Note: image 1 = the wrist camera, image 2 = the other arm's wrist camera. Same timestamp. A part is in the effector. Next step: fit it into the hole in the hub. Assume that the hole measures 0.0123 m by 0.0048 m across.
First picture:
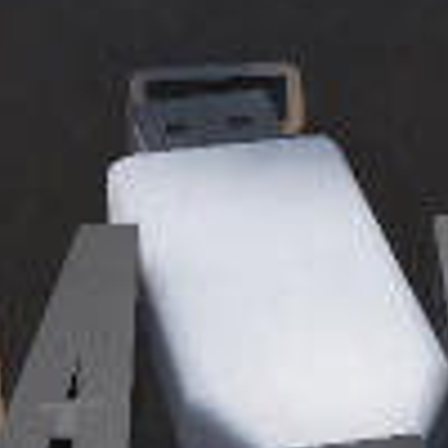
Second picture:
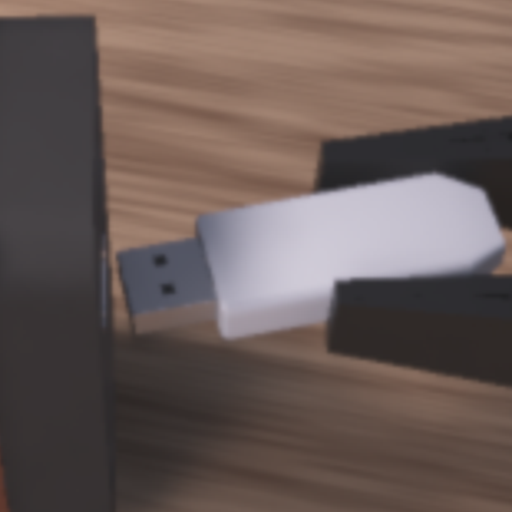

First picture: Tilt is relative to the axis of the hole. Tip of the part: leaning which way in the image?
Left
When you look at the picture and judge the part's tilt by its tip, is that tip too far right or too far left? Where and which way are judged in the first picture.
The tip is too far left.
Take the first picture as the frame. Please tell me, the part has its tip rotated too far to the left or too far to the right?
Too far to the left.
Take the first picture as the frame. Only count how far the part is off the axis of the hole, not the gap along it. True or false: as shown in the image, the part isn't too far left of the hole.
False
